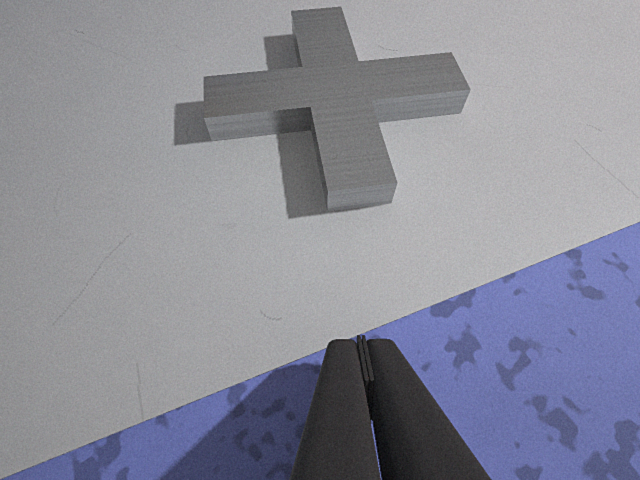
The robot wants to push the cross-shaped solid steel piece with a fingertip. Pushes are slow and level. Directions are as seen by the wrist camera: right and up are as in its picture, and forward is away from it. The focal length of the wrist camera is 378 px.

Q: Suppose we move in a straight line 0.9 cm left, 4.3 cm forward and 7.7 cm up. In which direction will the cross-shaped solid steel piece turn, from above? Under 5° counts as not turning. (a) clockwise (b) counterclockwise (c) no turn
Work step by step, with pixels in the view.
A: The push goes from [360, 355] to [321, 99].
In the view, it goes mostly up.
The center of mass is at [335, 95].
The push's line passes left of the center of mass.
Pushing up, left of the center of mass, turns it clockwise.
Answer: a
